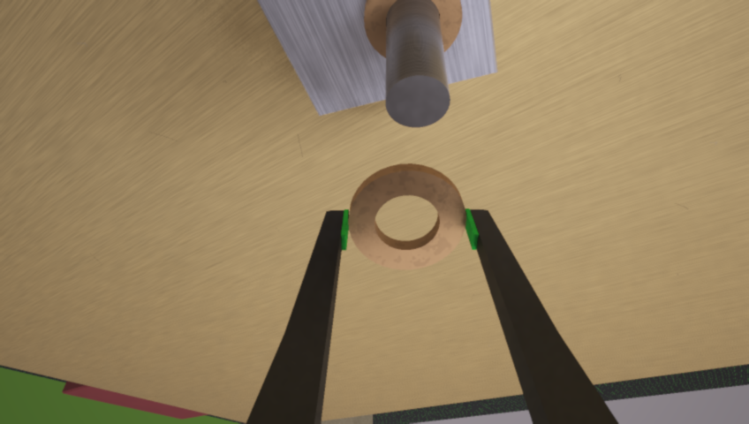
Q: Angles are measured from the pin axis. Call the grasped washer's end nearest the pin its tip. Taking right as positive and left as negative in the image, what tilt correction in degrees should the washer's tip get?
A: 3°
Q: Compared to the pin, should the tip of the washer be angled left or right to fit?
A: Right.
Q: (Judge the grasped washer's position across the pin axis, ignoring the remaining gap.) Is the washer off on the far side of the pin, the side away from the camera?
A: Yes
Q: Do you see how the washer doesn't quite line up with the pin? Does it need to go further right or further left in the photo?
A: It needs to go further right.
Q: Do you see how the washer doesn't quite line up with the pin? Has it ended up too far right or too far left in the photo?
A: It's ended up too far left.
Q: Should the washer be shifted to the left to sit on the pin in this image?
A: No
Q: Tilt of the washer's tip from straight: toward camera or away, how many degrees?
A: Away, 22°
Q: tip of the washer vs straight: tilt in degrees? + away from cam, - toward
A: +22°
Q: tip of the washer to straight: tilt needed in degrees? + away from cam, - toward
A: -22°
